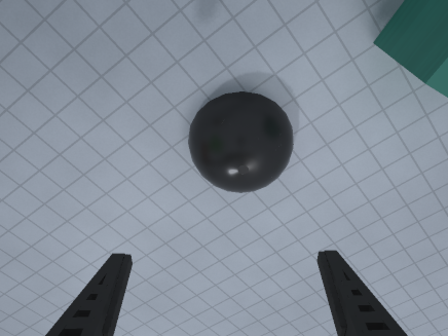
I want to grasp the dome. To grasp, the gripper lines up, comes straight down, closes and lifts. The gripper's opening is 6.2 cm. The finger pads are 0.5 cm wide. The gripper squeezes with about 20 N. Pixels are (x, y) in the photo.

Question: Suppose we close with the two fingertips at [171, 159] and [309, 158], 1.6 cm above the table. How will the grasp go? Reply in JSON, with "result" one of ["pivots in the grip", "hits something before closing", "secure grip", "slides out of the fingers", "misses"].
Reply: {"result": "slides out of the fingers"}
